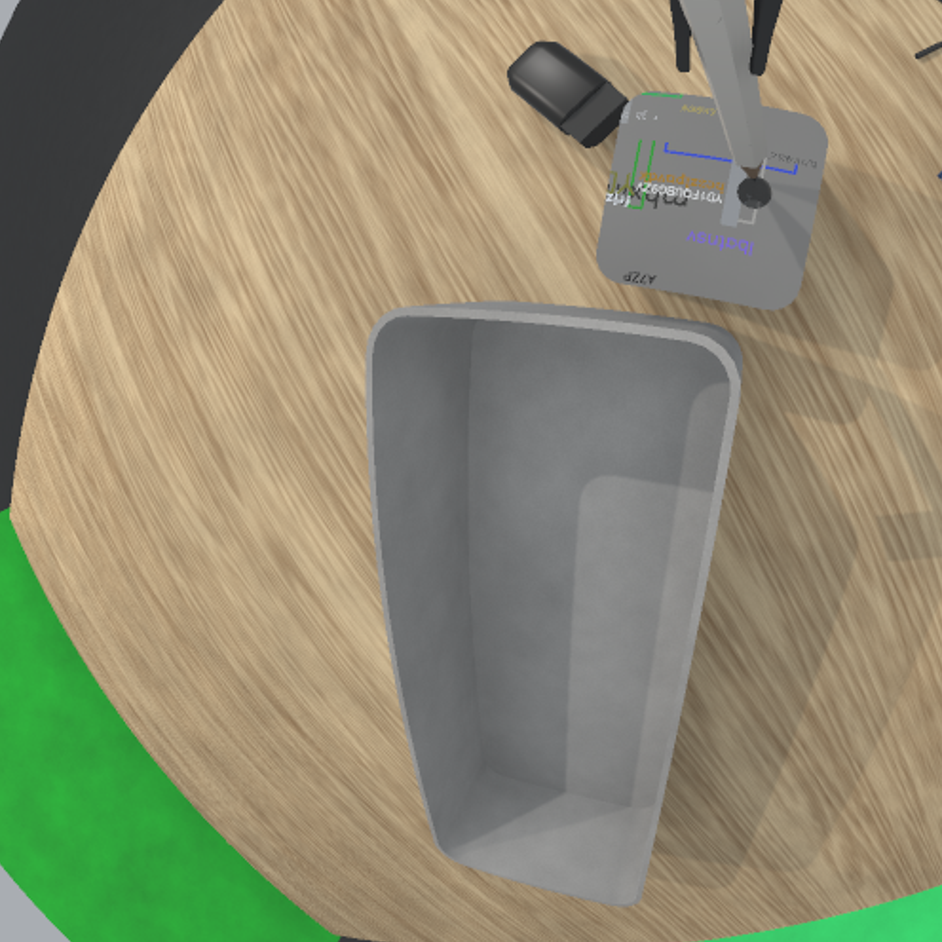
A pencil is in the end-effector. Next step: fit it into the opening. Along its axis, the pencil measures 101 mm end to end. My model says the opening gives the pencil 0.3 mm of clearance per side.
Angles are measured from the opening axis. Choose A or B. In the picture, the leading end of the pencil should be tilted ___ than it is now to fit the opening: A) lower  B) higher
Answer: B
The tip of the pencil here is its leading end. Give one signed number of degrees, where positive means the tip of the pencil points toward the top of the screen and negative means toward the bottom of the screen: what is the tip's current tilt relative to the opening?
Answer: -6
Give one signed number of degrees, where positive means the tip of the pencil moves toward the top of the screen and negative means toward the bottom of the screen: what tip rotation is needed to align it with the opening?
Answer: 6
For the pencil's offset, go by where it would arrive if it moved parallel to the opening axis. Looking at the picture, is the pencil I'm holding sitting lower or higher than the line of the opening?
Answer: higher
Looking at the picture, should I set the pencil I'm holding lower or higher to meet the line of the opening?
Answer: lower
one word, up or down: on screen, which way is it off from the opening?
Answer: up
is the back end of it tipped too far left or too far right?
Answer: left
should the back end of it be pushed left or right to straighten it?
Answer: right
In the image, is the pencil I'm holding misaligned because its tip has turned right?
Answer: Yes
